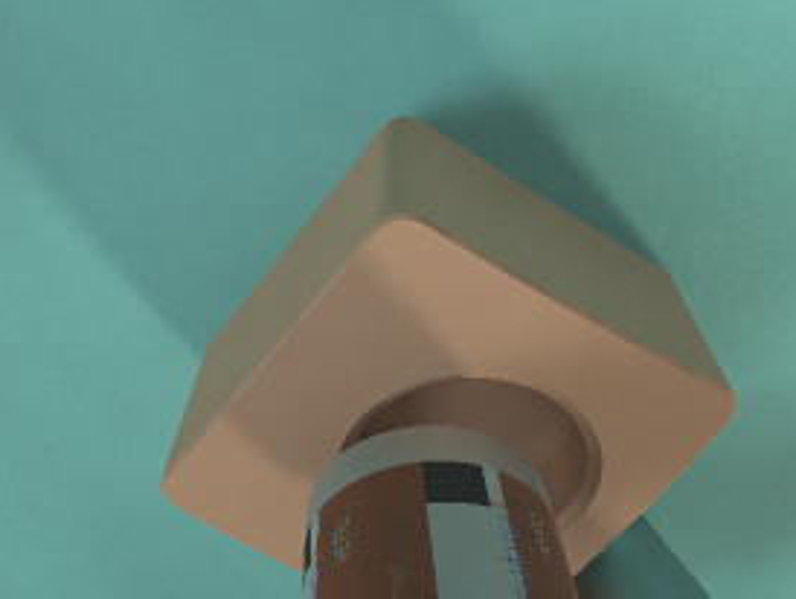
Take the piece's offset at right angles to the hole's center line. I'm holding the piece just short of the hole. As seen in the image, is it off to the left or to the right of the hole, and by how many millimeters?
To the left, 6.7 mm
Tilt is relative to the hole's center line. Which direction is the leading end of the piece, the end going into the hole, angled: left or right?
left
